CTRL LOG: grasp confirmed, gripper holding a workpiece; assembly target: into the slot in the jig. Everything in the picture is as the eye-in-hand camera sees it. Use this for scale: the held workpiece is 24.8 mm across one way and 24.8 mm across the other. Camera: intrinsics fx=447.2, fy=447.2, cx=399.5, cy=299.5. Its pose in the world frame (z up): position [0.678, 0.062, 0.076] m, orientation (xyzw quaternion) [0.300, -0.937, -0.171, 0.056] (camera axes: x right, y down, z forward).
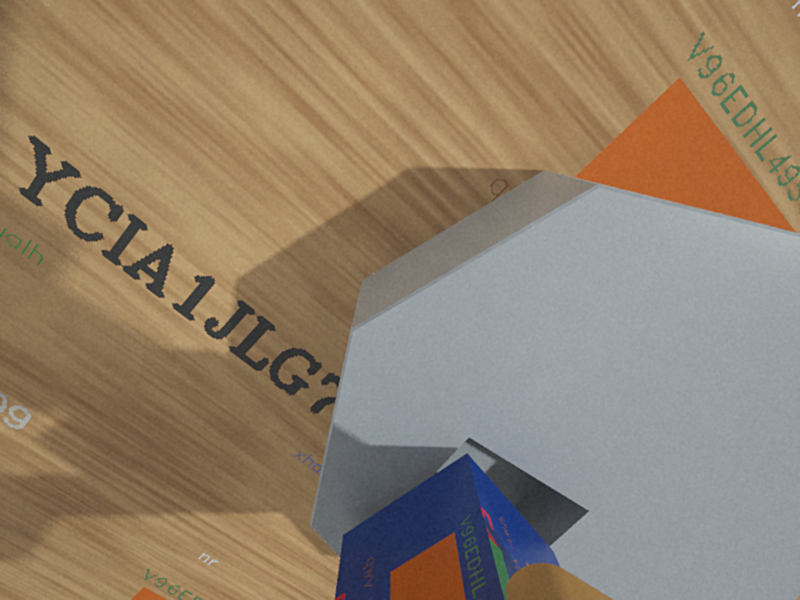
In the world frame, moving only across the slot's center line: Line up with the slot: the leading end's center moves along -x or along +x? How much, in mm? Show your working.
Move right ≈ 5.6 mm, along [-0.70, -0.71, 0.00]
Move farther from the camera ≈ -0.5 mm, along [-0.71, 0.70, 0.00]
x: 5.6 × -0.7 + -0.5 × -0.71 = -3.6 mm
Answer: 3.6 mm -x
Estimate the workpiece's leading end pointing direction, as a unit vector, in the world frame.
[-0.02, 0.05, -1.00]
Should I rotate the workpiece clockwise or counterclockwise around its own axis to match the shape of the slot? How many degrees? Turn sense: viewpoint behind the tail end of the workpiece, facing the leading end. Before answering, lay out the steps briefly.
Across its leading end, its midline runs from [390, 579] to [512, 504]
Matched to the slot, that would run from [405, 590] to [497, 491]
So it's rolled about 16° clockwise
Answer: 16 degrees counterclockwise
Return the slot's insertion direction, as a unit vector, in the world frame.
[0.00, 0.00, -1.00]
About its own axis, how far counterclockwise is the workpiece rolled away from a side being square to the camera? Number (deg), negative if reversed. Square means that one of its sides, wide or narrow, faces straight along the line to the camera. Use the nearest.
30
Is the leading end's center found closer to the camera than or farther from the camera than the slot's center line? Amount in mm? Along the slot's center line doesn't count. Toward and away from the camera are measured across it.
0.5 mm farther
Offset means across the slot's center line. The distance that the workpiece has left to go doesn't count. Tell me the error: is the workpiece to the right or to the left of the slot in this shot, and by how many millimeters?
To the left, 5.6 millimeters
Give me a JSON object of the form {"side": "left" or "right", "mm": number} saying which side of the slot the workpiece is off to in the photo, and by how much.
{"side": "left", "mm": 5.6}
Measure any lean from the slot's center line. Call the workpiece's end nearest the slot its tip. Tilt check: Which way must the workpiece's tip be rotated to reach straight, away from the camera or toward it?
The tip must be rotated 3° toward the camera.
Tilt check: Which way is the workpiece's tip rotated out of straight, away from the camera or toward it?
The tip is rotated 3° away from the camera.
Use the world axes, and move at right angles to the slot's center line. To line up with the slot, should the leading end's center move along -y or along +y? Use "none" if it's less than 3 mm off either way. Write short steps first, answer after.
Move right ≈ 5.6 mm, along [-0.70, -0.71, 0.00]
Move farther from the camera ≈ -0.5 mm, along [-0.71, 0.70, 0.00]
y: 5.6 × -0.71 + -0.5 × 0.7 = -4.3 mm
Answer: -y
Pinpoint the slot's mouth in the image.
[480, 524]
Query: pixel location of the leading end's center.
[449, 543]
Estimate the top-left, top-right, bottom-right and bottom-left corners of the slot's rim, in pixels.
[468, 437], [589, 511], [490, 599], [374, 538]
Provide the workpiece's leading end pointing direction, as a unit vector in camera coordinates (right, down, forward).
[-0.02, -0.30, 0.95]
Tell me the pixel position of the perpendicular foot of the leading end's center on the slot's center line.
[483, 536]
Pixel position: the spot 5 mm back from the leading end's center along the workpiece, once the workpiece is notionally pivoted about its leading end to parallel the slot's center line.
[453, 571]
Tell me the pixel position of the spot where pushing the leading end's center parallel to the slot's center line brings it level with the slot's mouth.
[448, 531]
